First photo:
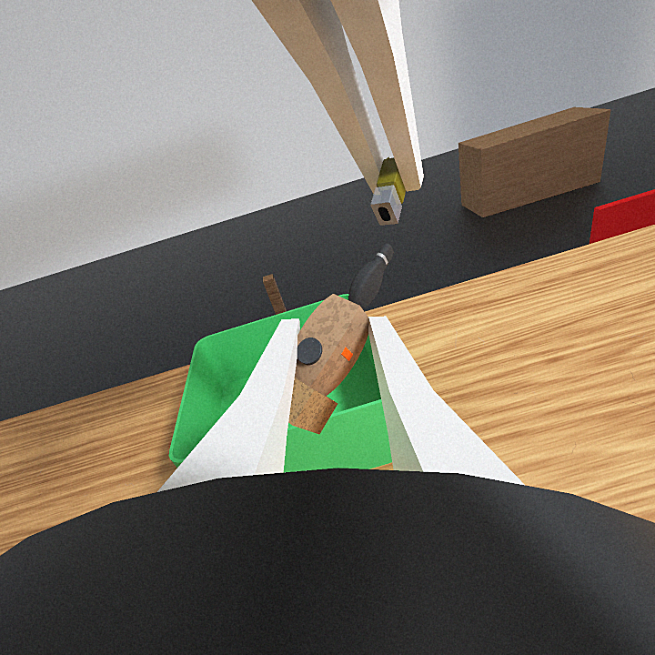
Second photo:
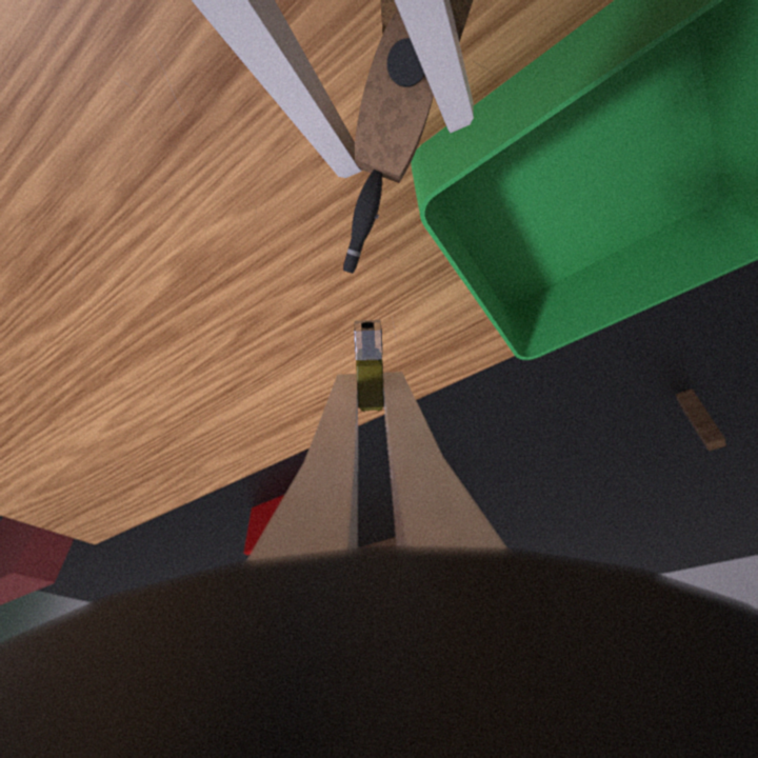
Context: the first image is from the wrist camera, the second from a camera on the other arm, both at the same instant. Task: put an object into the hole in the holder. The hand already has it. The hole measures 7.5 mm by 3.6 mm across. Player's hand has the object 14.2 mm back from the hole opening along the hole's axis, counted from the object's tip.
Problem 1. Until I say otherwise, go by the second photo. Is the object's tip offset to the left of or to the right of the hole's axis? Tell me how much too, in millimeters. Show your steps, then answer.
Tip at (348, 271), hole at (367, 325)
Gap along the axis ≈ 14.2 mm
Pushed straight in, it lands at (351, 324)
Its miss has a component of 16.2 px to the left
Scale that way ≈ 3.66 px/mm
Offset = 16.2 / 3.66 = 4.4 mm
Answer: 4.4 mm left
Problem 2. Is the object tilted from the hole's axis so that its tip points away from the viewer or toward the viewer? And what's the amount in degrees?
3 degrees toward
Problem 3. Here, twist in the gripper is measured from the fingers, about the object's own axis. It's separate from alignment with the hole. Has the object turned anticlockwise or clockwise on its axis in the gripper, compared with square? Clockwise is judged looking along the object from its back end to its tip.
Anticlockwise
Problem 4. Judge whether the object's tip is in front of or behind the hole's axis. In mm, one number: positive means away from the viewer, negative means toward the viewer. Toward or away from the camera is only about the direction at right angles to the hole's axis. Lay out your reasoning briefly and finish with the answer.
The second photo: tip at (348, 271), hole at (367, 325)
The first photo: tip at (389, 247), hole at (384, 214)
Let g be the gap along the axis, d the offset away from the second photo's camera, and s the offset to the right in the second photo
s ≈ -4.4 mm
In the second photo it looks 14.1 mm out along the axis: 0.97 g + 0.25 d = 14.1
In the first photo it looks 4.7 mm across the axis (right is positive): 0.49 d - 0.87 s = 4.7
Solving: g = 14.1 mm, d = 1.8 mm
Answer: 1.8
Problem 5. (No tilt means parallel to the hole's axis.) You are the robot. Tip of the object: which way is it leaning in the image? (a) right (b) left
b
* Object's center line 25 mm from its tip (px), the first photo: (352, 307)
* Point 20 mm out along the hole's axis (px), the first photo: (372, 259)
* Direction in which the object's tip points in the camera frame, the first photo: [0.52, -0.84, 0.13]
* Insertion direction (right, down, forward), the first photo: [0.27, -0.89, 0.37]
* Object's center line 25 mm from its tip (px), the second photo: (378, 172)
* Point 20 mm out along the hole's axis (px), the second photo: (364, 248)
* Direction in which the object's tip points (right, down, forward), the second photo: [-0.31, 0.90, 0.30]
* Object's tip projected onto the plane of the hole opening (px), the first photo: (397, 216)
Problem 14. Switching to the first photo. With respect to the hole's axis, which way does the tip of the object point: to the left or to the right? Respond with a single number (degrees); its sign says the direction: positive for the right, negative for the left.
16
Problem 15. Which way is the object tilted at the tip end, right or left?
Right
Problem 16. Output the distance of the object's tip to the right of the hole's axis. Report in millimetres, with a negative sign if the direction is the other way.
4.7
